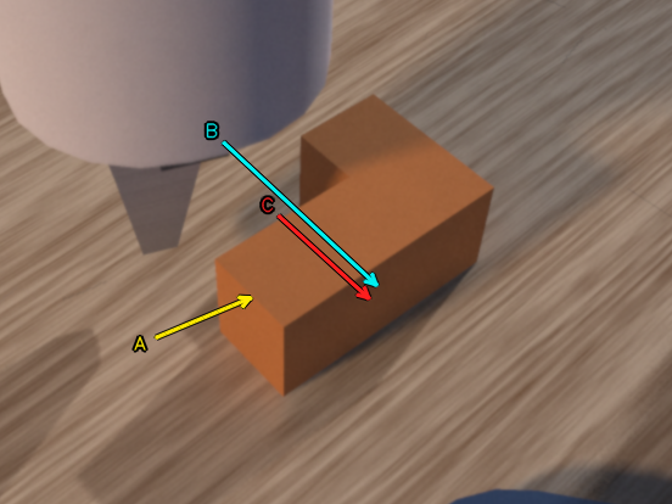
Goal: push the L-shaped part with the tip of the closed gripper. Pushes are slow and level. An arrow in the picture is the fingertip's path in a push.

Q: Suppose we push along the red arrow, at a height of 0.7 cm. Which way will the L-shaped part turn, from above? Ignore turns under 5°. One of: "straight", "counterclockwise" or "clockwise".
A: counterclockwise
